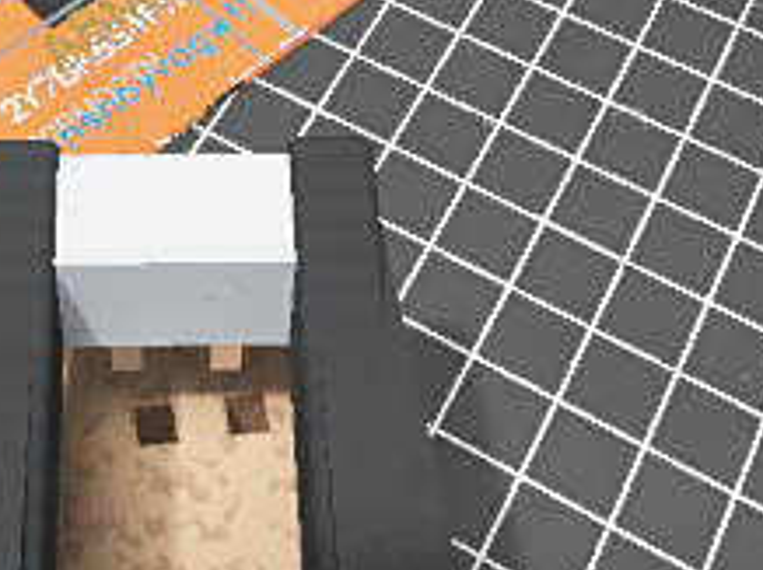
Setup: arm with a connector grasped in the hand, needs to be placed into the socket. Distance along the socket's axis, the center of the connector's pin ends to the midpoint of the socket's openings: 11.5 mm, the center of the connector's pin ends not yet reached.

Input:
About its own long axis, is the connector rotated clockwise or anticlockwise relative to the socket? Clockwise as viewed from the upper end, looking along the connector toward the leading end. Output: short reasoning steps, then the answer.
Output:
Across its leading end, its midline runs from (112, 356) to (239, 355)
Matched to the socket, that would run from (113, 364) to (238, 348)
So it's rolled about 7° clockwise
So: Clockwise
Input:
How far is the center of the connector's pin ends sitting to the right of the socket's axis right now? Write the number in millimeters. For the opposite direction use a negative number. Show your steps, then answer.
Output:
Leading end at (176, 356), socket at (201, 416)
Gap along the axis ≈ 11.5 mm
Pushed straight in, it lands at (174, 418)
Its miss has a component of 27.0 px to the left
Scale that way ≈ 11.54 px/mm
Offset = 27.0 / 11.54 = 2.3 mm
So: -2.3
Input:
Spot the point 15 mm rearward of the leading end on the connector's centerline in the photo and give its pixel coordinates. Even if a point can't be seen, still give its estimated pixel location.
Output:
(175, 263)
